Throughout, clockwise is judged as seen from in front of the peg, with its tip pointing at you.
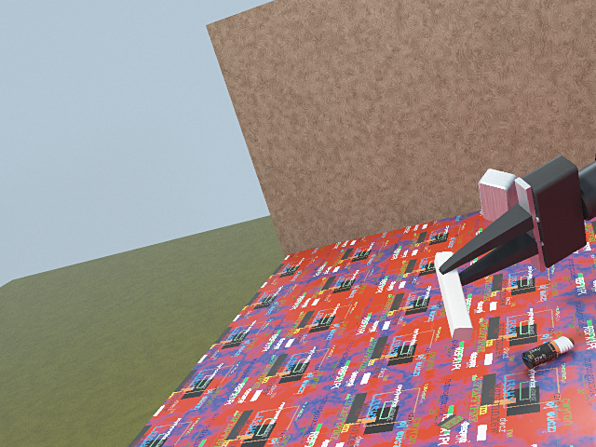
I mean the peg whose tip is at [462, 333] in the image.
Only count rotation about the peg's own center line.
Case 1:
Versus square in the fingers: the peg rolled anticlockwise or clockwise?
Clockwise

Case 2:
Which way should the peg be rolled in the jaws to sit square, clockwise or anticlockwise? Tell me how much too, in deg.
Anticlockwise, 20 degrees
